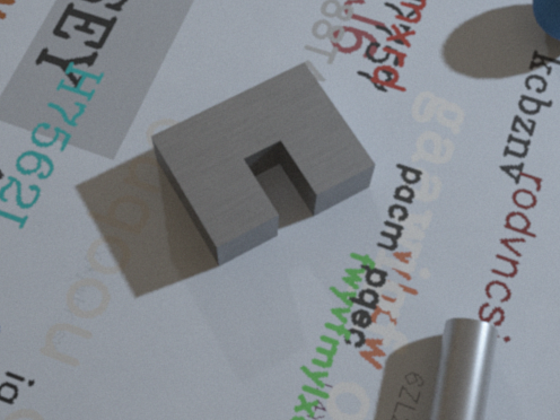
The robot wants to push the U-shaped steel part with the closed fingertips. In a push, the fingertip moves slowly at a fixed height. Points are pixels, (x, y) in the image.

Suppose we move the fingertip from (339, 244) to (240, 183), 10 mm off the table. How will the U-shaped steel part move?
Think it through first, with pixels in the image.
In the image, it goes mostly left.
The center of mass is at (260, 158).
The push's line passes below the center of mass.
Pushing left, below the center of mass, turns it clockwise.
Answer: It slides, and turns clockwise by about 20° (seen from above).
